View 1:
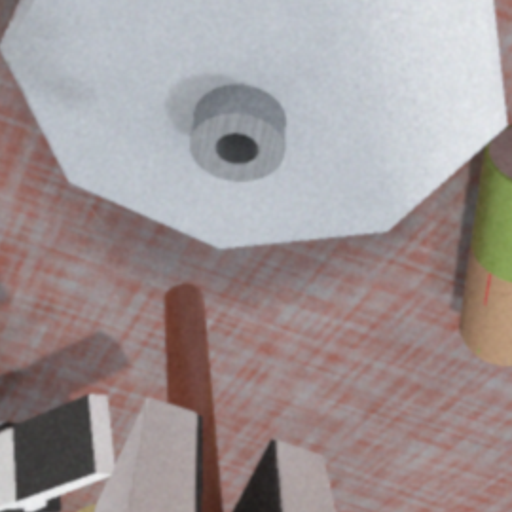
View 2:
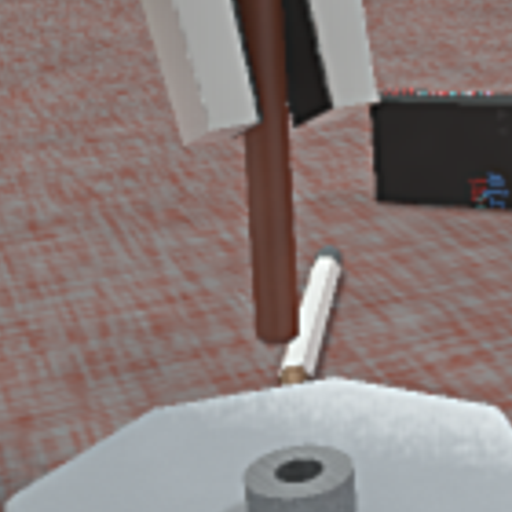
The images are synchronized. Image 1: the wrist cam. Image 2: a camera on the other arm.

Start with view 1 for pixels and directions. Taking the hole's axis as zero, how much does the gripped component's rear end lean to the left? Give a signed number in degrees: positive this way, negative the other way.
-9

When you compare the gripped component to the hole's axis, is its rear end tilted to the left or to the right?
right

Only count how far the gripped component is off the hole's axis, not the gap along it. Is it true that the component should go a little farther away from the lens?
No

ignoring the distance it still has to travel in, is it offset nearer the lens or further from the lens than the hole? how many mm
further from the lens, 7.9 mm

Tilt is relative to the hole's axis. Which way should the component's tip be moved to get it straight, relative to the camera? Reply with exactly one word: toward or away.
toward

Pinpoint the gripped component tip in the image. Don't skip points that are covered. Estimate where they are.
(183, 294)

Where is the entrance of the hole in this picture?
(237, 148)

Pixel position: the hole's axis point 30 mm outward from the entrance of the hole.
(225, 279)

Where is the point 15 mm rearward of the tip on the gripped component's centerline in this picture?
(188, 365)

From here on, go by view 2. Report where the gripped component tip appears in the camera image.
(278, 342)

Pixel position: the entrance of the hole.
(298, 470)

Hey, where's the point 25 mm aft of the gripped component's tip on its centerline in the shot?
(269, 183)

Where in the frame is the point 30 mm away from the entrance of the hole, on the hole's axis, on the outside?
(283, 308)

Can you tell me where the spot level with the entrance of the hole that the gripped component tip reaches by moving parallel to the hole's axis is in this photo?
(293, 501)

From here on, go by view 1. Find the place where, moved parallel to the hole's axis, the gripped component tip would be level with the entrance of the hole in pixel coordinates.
(200, 172)
